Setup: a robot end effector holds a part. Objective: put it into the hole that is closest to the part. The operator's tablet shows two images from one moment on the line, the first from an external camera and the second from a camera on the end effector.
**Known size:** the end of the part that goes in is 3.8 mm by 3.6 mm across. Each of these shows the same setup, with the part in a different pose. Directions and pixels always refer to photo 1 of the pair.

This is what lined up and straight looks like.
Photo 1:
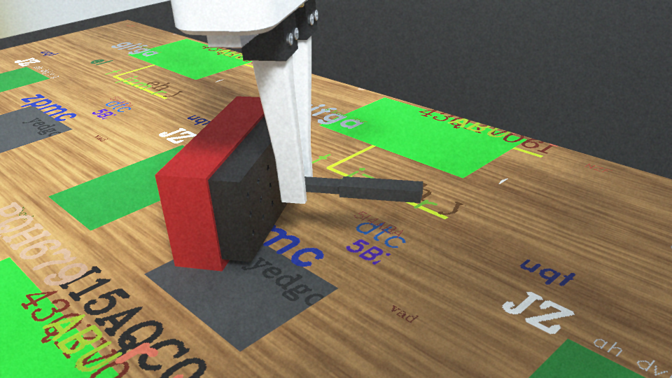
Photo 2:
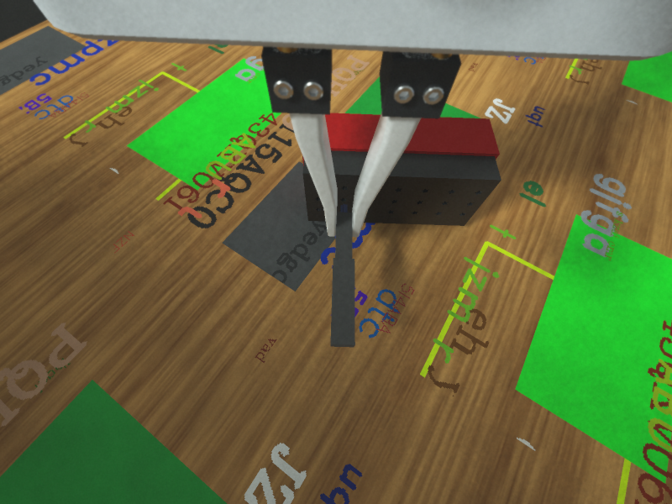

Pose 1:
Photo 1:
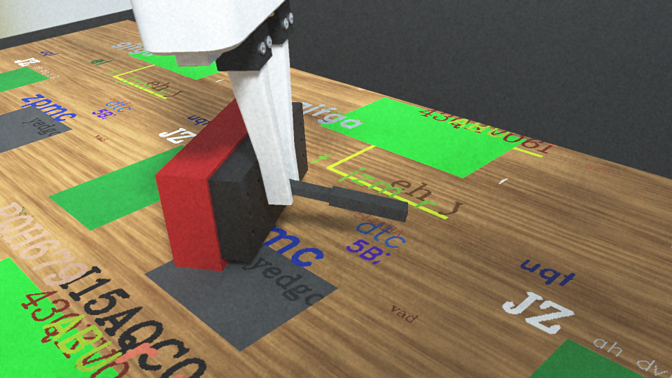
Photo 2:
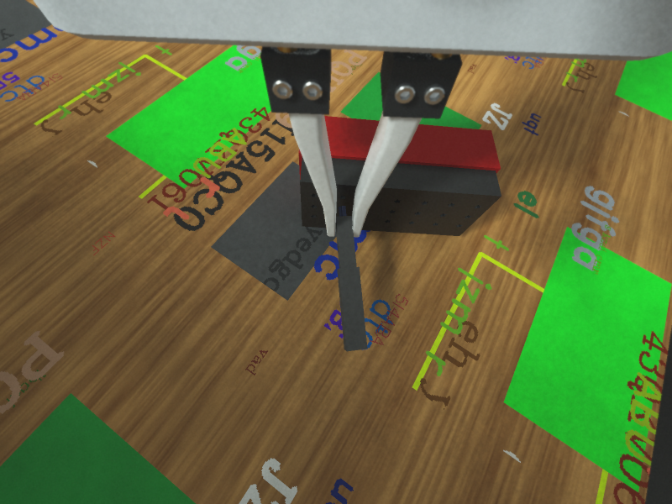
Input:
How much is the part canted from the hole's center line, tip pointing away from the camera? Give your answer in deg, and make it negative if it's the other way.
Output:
-14
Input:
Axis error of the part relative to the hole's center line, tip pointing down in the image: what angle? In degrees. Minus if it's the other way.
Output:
-9
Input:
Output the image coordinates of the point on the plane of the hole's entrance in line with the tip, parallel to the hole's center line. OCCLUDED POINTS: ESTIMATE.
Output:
(258, 180)
